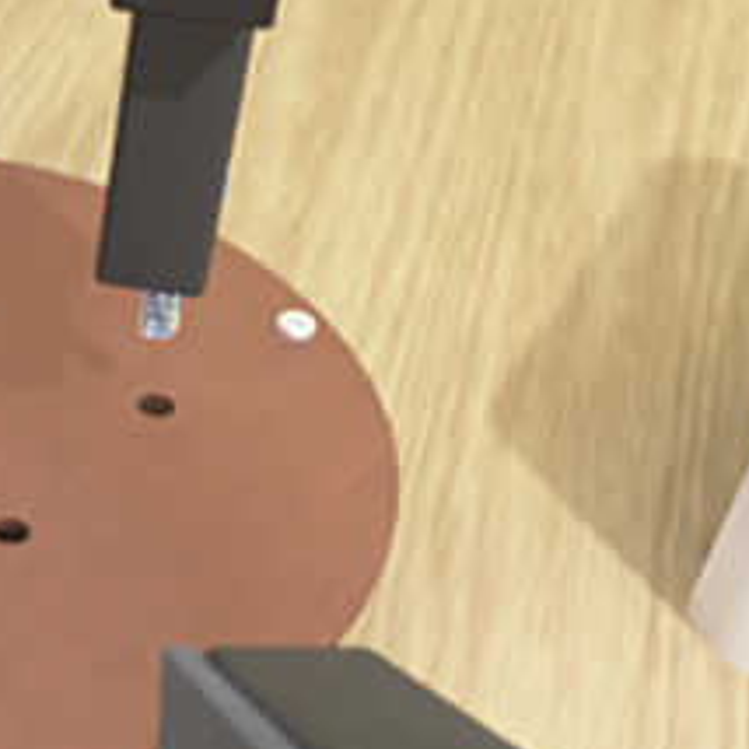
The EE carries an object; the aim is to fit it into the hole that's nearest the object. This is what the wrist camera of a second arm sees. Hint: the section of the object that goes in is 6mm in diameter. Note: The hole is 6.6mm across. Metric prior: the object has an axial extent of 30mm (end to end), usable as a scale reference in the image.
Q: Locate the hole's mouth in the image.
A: (155, 405)

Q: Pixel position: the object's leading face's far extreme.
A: (159, 320)

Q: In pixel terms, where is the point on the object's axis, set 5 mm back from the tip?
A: (161, 304)

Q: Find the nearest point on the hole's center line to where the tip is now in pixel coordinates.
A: (169, 331)

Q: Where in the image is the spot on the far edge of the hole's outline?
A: (157, 394)

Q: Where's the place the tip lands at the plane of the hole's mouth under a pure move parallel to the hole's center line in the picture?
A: (143, 403)

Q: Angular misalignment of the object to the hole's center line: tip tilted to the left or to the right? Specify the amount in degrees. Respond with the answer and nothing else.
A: 0°

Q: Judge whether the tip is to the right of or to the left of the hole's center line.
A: Left

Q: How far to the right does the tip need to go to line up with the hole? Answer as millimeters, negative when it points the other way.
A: +2.0

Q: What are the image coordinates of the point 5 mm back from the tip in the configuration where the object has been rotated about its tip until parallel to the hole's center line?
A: (161, 304)

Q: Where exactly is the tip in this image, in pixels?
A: (157, 329)

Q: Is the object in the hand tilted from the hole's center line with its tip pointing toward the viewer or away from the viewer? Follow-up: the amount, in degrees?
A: Can't tell exactly from this view: somewhere between 15° toward and 14° away. A closer look or another angle would help.

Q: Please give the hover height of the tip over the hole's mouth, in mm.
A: 15.2 mm

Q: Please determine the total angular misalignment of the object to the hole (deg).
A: 0°
